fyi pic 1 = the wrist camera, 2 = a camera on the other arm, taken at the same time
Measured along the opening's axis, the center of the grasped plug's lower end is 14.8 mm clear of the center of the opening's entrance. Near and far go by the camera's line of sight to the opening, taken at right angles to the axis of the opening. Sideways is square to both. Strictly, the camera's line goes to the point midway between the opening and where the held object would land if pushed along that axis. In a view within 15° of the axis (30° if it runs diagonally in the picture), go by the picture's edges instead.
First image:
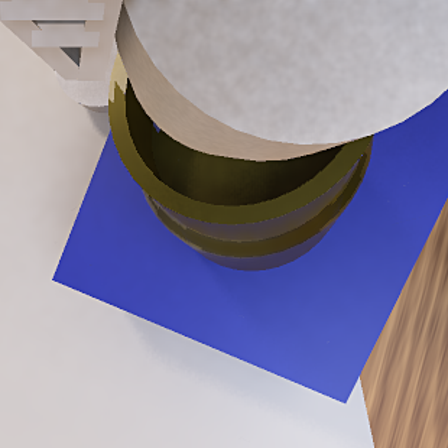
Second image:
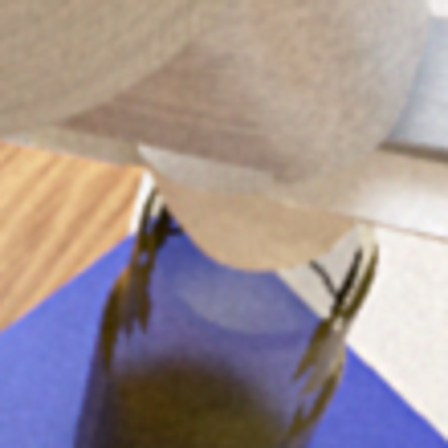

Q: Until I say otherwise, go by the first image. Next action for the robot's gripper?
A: Swing the grasped plug's rear end 19° to the left and 4° away from the viewer, pivoting on its leading end. Shift the grasped plug 1.0 mm toward the viewer. Then push it straight in.
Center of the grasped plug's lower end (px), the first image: [234, 44]
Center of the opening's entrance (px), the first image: [239, 88]
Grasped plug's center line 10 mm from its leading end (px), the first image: [261, 9]
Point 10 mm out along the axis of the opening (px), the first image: [236, 65]
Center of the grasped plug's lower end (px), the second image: [272, 200]
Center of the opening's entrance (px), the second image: [257, 241]
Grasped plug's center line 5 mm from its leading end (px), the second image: [267, 180]
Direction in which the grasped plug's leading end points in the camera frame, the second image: [0.29, 0.57, 0.77]
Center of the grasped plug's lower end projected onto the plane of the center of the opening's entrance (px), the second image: [255, 246]
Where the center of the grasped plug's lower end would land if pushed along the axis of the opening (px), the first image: [239, 81]
